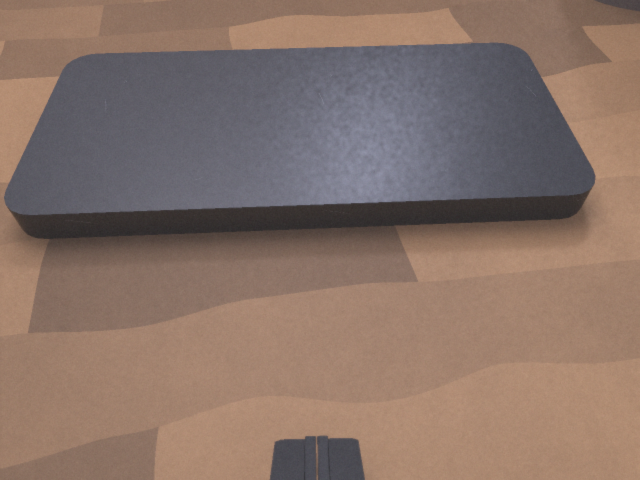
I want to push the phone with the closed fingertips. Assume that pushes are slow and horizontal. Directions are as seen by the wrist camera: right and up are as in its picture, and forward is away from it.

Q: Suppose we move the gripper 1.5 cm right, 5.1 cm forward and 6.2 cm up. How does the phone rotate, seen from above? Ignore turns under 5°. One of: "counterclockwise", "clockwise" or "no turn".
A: counterclockwise

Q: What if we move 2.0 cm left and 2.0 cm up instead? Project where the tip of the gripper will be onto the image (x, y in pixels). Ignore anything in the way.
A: (202, 339)
